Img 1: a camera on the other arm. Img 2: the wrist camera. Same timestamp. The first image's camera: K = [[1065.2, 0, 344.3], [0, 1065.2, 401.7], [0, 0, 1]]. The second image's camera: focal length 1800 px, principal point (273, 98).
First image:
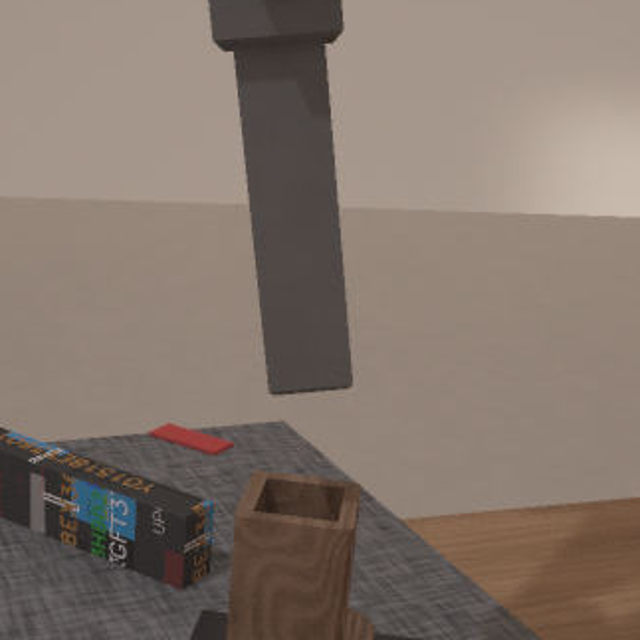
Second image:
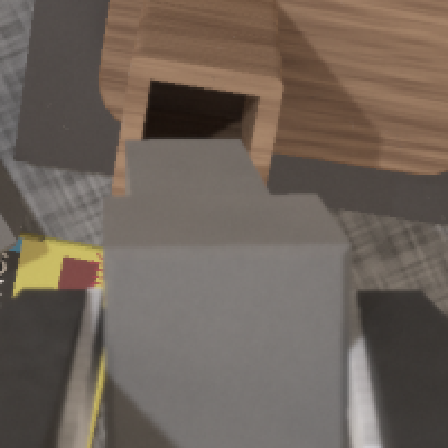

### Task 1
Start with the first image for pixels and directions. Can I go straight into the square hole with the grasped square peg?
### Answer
Not yet. Swing the grasped square peg's back end 10° to the right and 4° toward the viewer, pivoting on its leading end. Twist it 9° clockwise, as seen from its back end. Shift the grasped square peg 2 mm away from the viewer. Then slide it straight in.
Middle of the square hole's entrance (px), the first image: (301, 498)
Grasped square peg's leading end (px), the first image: (310, 382)
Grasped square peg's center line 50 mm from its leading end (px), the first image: (288, 150)
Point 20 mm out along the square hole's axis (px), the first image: (308, 417)
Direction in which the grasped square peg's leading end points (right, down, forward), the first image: [0.08, 0.96, 0.27]
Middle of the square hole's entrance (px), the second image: (196, 139)
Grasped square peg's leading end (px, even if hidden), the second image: (182, 194)
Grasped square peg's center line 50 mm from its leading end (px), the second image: (200, 261)
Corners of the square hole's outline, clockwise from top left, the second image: (150, 79), (259, 96), (242, 198), (134, 182)
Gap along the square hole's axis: 29 mm
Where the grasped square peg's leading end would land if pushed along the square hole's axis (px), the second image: (187, 137)
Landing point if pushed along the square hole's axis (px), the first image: (299, 501)

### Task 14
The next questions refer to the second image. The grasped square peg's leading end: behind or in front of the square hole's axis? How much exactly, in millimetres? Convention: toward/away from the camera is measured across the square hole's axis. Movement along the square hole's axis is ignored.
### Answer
0 mm
